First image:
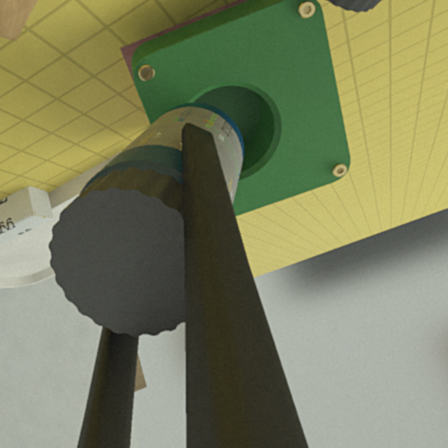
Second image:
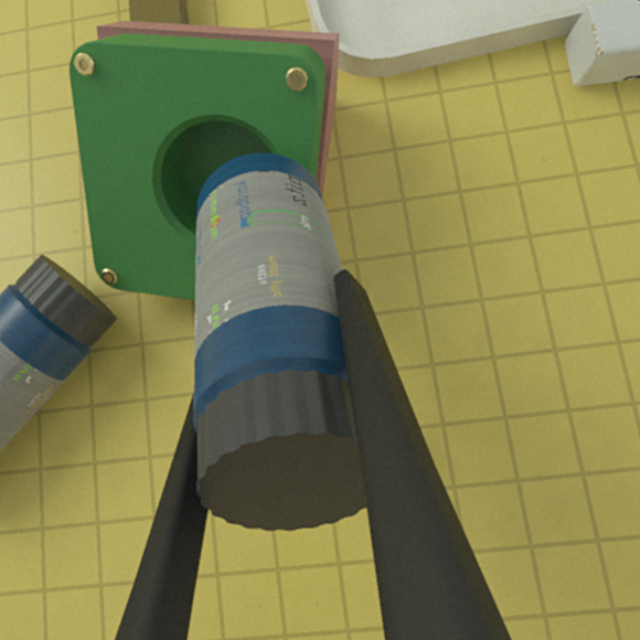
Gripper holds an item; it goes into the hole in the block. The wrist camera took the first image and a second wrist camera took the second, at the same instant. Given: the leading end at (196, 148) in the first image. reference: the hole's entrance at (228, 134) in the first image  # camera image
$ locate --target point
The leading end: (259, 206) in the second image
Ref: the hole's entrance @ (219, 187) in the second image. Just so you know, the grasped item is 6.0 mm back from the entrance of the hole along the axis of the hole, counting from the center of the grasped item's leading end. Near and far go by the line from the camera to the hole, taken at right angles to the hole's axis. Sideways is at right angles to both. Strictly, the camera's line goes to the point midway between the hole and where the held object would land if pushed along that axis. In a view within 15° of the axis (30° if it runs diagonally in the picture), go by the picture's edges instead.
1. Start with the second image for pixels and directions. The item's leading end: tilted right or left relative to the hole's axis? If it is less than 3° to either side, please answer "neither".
Left
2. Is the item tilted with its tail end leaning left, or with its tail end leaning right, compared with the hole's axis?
Right
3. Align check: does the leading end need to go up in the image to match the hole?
Yes
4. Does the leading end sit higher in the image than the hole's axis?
No
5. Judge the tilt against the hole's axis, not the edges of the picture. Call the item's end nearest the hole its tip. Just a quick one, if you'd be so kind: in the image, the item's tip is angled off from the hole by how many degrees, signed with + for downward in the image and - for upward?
-12.8°
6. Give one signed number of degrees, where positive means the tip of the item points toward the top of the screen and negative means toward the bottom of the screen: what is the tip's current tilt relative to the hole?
12.8
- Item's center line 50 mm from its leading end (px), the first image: (164, 200)
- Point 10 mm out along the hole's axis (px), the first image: (234, 144)
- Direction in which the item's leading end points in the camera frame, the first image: [0.27, -0.33, 0.91]
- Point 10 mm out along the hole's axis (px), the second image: (210, 199)
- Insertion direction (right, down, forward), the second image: [0.19, -0.52, 0.83]
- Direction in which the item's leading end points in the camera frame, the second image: [-0.06, -0.70, 0.71]
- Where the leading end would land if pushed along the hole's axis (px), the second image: (263, 199)
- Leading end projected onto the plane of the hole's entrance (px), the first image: (193, 142)
